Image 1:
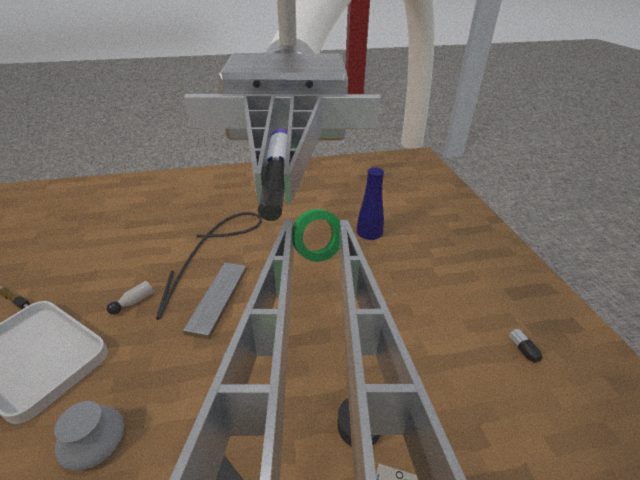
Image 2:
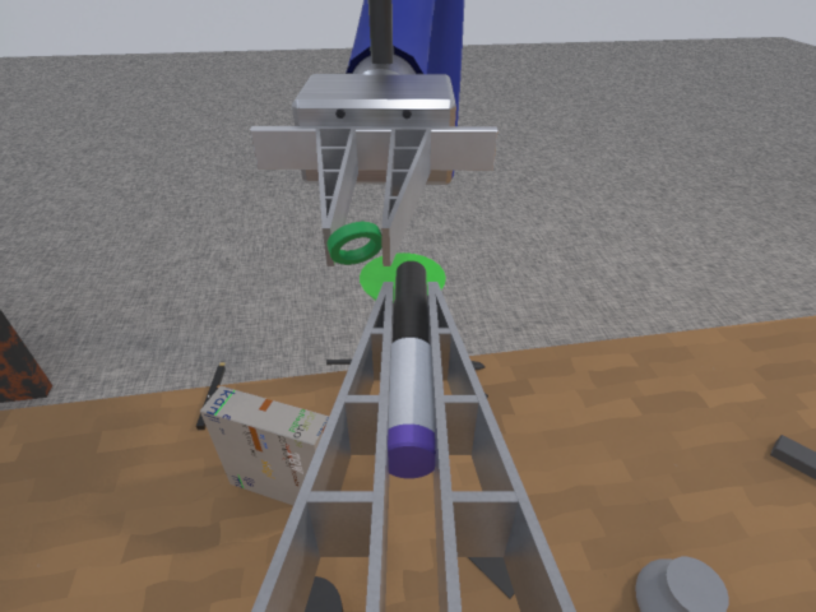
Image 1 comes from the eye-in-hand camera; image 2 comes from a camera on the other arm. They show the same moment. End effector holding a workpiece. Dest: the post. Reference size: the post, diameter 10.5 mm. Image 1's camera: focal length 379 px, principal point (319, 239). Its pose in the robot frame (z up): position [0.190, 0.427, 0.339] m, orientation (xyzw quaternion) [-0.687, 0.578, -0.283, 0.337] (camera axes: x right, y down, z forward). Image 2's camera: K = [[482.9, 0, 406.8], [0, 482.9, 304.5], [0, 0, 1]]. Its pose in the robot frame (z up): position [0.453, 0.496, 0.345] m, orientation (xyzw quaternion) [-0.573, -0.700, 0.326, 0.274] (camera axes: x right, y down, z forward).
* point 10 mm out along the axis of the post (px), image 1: (267, 227)
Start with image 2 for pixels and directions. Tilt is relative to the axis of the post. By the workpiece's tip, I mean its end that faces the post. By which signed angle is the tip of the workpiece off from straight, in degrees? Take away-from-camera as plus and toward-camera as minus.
+24°
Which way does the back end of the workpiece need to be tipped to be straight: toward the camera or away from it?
The back end needs to be tipped away from the camera.
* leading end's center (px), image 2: (357, 249)
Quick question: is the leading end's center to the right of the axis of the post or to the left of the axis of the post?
left
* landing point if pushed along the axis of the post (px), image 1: (315, 213)
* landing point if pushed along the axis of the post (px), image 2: (353, 271)
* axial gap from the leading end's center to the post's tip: 14.3 mm
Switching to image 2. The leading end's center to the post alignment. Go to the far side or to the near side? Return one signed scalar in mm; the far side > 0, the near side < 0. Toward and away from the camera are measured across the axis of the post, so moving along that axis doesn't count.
-2.4
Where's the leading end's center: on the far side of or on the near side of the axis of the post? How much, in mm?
far side, 2.4 mm
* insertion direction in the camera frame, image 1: [-0.01, -0.63, 0.78]
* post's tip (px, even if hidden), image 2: (411, 271)
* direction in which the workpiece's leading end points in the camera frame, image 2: [0.32, 0.85, -0.41]
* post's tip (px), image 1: (269, 213)
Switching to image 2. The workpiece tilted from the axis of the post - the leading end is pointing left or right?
right
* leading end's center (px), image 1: (315, 234)
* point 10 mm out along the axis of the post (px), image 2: (411, 255)
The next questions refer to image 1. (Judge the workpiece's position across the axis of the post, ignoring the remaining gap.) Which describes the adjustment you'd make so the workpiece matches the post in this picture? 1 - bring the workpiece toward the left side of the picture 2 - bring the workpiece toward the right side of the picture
1
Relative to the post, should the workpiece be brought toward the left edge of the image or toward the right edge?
It should be brought toward the left edge.
